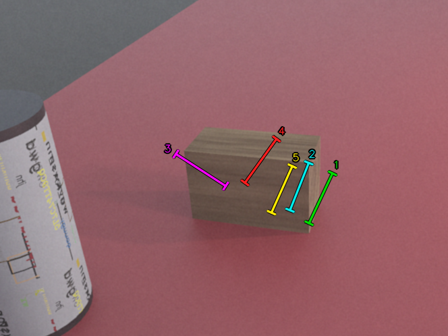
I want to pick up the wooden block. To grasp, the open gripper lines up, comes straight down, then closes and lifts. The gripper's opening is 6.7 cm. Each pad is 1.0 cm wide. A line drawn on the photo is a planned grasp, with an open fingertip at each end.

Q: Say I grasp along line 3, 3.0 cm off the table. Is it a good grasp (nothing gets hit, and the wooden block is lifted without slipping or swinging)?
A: No.
